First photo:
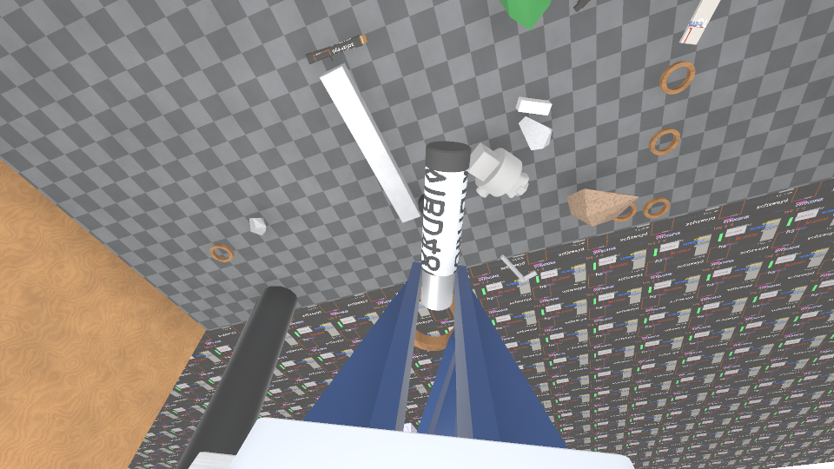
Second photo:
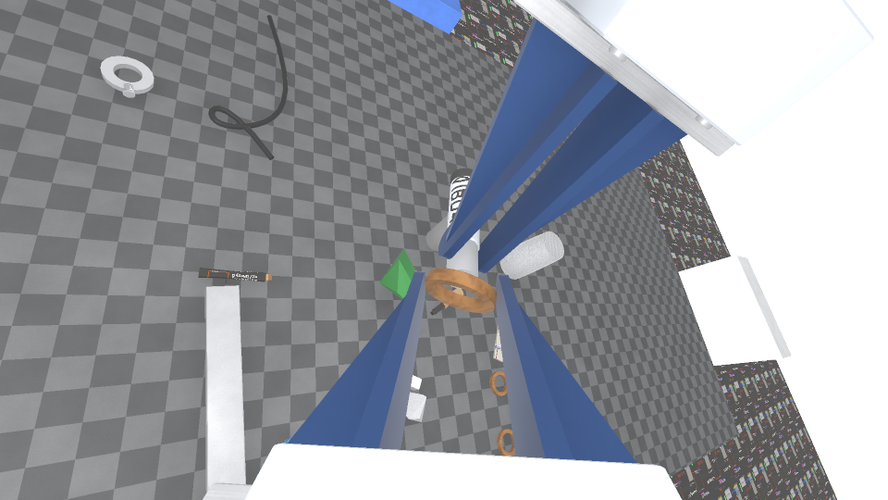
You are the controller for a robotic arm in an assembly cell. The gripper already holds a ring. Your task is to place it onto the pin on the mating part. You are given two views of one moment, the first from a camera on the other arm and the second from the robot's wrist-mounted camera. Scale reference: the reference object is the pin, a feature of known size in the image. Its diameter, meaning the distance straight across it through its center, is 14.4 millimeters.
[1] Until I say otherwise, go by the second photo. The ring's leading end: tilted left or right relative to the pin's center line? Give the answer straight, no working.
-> right
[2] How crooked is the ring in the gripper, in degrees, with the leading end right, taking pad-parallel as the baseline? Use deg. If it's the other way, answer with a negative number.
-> 16
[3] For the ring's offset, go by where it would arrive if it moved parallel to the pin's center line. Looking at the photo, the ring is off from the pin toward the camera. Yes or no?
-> Yes
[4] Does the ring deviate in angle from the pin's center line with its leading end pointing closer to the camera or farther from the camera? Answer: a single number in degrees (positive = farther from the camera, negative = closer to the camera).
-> -14
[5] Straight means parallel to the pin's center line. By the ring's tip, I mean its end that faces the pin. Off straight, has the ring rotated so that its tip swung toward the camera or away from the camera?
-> Toward the camera
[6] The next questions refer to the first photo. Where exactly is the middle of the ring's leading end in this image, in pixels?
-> (432, 313)
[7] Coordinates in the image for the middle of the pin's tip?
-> (436, 300)
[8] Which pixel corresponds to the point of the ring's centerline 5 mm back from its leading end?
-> (430, 318)
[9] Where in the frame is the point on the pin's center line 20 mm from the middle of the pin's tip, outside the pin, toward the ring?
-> (433, 332)
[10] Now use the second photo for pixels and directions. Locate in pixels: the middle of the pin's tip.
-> (461, 279)
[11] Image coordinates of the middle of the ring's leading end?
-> (462, 285)
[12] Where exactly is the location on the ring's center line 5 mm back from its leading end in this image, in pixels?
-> (458, 296)
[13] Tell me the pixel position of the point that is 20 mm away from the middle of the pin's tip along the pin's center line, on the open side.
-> (460, 319)
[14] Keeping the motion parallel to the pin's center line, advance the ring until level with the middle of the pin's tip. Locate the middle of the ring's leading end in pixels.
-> (462, 275)
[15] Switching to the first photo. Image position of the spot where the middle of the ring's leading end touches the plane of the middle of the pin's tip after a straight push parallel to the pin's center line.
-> (433, 303)
